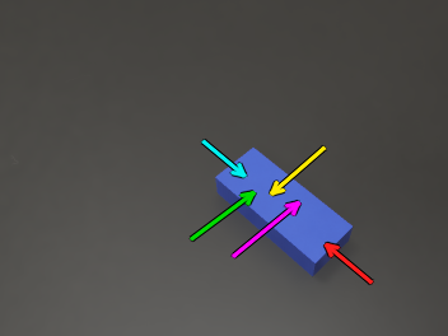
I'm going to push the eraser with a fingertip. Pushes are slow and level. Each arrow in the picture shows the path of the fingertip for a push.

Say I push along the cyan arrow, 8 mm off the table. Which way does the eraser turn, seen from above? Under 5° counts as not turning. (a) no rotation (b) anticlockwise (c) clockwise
a
